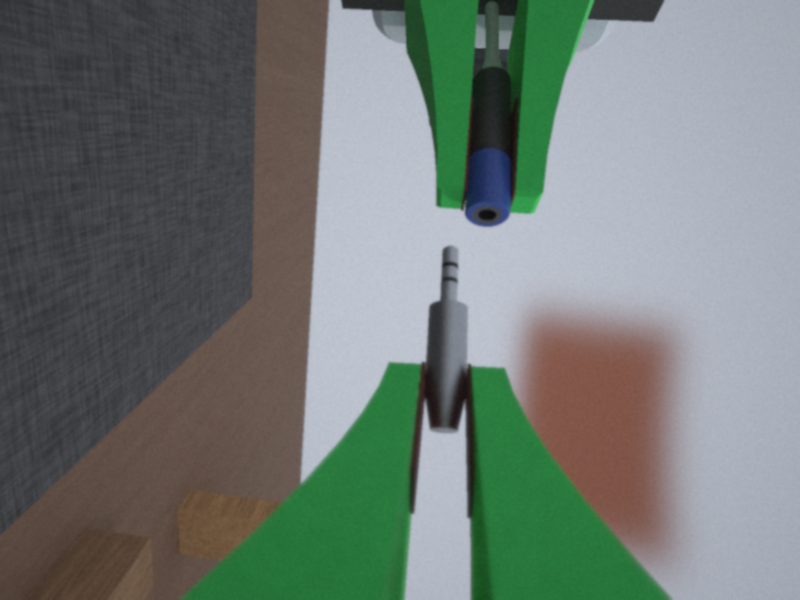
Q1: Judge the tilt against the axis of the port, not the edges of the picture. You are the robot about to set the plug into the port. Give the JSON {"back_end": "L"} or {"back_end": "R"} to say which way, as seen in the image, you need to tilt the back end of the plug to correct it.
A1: {"back_end": "L"}

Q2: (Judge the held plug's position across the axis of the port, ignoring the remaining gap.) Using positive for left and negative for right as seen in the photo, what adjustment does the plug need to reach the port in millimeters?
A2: -7.5 mm

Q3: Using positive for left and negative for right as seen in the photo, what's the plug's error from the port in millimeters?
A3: +7.5 mm

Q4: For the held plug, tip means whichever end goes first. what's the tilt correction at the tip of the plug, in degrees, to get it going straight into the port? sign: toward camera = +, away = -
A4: -1.9°

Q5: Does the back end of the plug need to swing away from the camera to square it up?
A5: No

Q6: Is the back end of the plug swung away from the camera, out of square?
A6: Yes

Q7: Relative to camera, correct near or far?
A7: Far

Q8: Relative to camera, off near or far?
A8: Near
